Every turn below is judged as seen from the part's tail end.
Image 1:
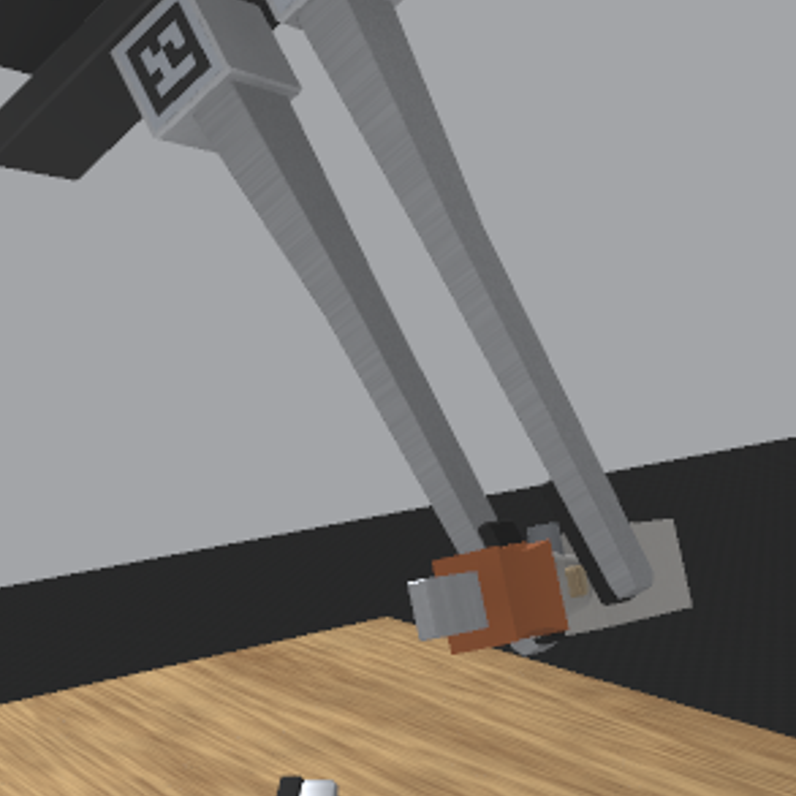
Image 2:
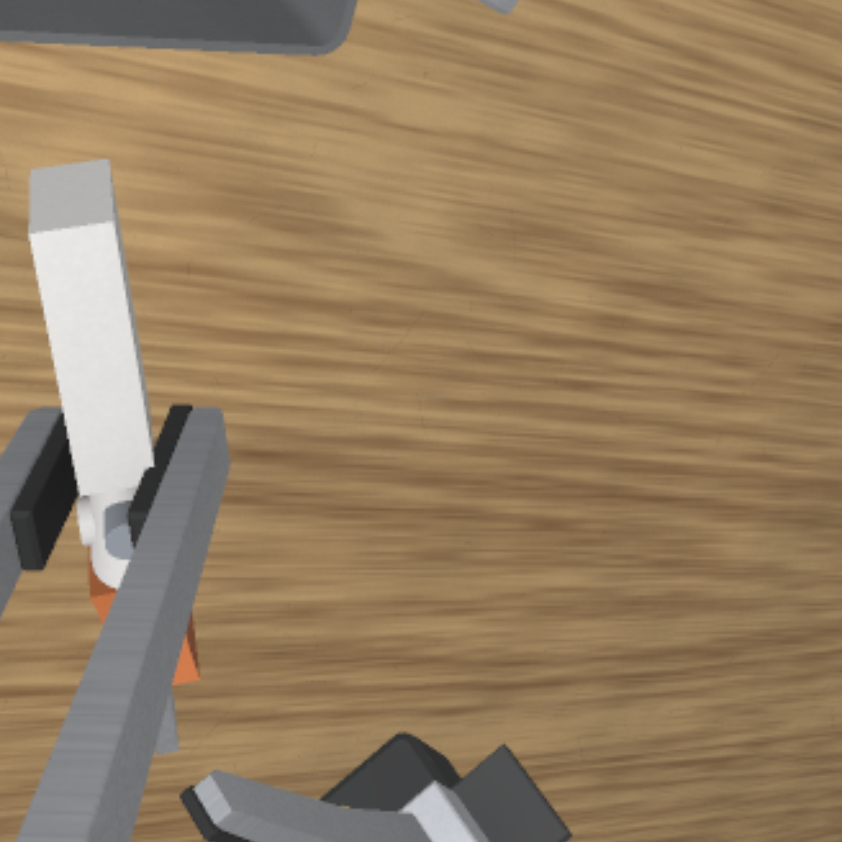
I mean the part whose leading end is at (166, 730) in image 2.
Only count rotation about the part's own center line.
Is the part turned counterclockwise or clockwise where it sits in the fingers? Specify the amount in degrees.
counterclockwise, 18°
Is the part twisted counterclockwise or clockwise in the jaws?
counterclockwise
